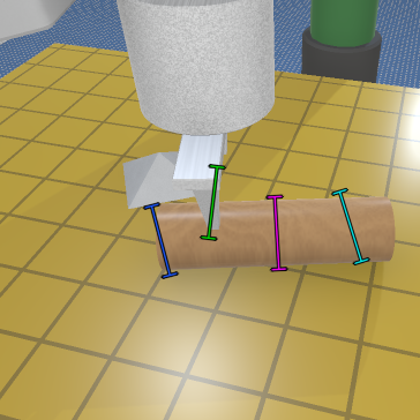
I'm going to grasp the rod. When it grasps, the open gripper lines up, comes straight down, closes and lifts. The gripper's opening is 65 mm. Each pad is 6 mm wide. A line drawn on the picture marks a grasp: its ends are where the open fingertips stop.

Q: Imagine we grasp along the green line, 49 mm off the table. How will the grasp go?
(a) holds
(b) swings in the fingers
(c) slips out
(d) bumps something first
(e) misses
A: e
